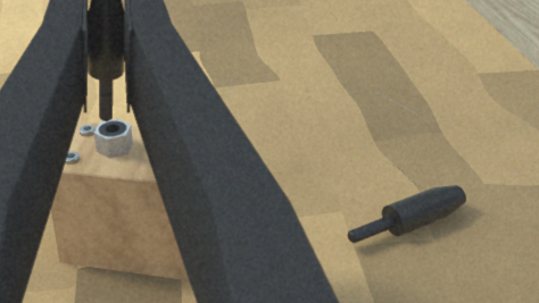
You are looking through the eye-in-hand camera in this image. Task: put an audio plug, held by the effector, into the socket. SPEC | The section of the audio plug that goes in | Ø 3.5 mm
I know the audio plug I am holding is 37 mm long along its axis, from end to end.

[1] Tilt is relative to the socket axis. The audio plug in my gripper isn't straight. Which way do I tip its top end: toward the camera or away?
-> Away from the camera.
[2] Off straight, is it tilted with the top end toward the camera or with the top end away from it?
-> Top toward
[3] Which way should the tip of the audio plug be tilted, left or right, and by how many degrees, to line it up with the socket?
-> Right, 6 degrees
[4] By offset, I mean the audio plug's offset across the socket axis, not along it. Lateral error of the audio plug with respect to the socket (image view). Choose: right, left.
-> Left
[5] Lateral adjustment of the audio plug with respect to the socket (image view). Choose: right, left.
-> Right
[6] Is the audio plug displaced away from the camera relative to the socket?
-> No
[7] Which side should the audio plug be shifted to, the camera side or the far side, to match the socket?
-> The far side, 3 mm.
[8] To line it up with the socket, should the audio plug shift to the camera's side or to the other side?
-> the other side
